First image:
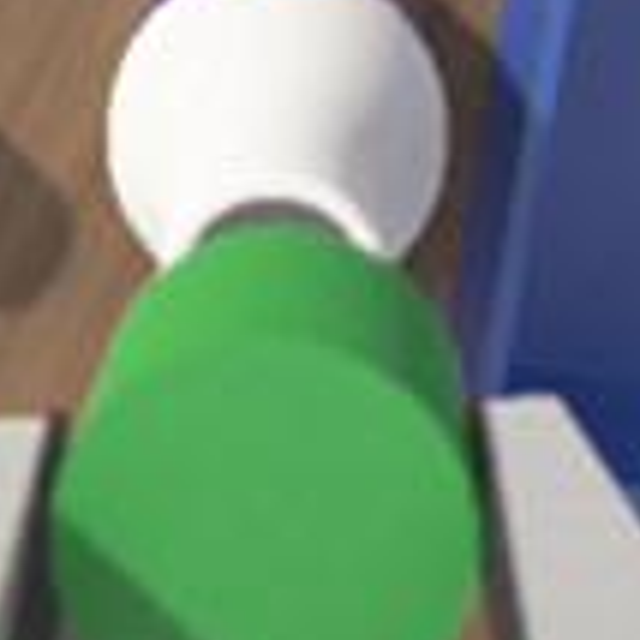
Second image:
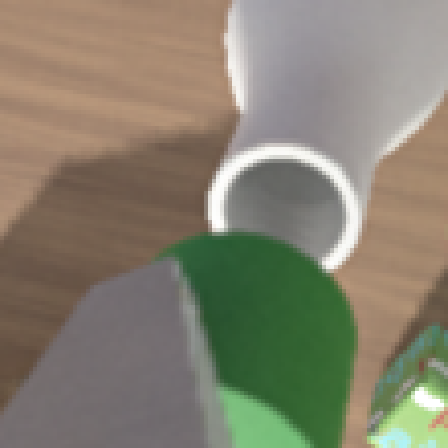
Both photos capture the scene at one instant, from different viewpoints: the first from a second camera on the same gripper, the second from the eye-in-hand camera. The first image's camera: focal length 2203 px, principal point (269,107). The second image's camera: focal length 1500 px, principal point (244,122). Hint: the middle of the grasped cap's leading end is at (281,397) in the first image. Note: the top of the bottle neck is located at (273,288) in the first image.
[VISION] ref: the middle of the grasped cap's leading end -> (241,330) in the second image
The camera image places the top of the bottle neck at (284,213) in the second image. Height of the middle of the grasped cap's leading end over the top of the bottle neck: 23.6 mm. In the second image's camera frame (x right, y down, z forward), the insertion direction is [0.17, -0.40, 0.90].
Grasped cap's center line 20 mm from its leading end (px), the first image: (265,528)
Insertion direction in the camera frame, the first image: [0.01, -0.18, 0.98]
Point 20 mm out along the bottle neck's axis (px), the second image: (251,315)
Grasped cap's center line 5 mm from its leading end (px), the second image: (232,363)
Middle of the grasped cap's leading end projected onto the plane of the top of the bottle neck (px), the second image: (282,208)
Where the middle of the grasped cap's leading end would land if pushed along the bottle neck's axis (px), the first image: (283,288)
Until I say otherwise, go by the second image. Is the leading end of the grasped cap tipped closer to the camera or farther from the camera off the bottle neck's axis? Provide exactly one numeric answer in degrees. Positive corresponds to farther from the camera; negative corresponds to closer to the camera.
-2
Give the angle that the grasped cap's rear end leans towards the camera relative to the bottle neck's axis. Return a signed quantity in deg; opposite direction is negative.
-2
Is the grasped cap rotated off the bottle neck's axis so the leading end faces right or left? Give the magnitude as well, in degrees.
Left, 1°
